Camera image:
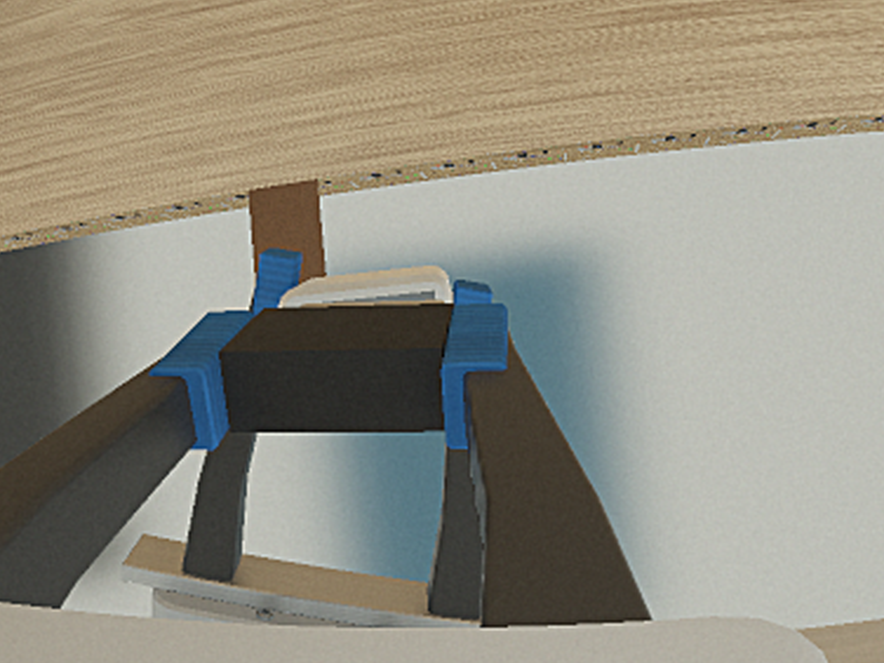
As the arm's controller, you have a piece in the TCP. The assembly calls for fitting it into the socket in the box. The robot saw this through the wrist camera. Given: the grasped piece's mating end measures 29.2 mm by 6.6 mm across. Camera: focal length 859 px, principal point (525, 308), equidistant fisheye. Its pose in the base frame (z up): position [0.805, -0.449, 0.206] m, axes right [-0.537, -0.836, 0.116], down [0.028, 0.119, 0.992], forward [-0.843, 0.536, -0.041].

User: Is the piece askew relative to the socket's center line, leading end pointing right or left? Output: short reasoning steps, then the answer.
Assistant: Leading end at (374, 316)
30 mm back along its center line: (345, 366)
If it were straight, that would be at (362, 337)
The difference has a component of 18.4 px left
At about 5.94 px/mm, that's 18.4 / 5.94 = 3.1 mm
Its back end leans asin(3.1 / 30) = 6° that way, so its leading end points right
Final answer: right
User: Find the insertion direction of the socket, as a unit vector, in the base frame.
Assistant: [-0.78, 0.61, -0.16]
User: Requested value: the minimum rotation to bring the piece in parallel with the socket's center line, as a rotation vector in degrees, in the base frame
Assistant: [6, 6, -7]
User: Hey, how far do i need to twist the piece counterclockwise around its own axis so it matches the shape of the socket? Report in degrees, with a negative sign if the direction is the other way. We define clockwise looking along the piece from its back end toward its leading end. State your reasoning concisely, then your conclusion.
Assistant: Across its leading end, its midline runs from (307, 318) to (442, 315)
Matched to the socket, that would run from (307, 322) to (442, 310)
So it's rolled about 3° clockwise
Final answer: +3
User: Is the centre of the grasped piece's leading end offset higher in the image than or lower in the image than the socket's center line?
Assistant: higher
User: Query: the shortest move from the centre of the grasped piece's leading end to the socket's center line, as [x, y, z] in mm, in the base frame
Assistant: [1.1, 1.9, 1.8]
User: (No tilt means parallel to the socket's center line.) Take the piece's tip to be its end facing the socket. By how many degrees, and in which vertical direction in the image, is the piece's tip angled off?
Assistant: 10° up
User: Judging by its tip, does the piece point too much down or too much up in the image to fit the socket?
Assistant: up
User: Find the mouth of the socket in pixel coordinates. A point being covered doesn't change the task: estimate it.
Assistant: (373, 311)
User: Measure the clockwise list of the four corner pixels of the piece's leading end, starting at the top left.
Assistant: (306, 303), (441, 299), (443, 330), (308, 332)
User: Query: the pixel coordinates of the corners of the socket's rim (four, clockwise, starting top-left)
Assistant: (309, 304), (434, 290), (437, 319), (312, 333)
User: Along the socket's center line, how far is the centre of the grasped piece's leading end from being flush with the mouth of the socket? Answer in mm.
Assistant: Unclear from nearly end-on: roughly 14 to 35 mm. A side view would settle it.
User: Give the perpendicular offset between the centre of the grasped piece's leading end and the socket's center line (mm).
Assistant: 2.9 mm
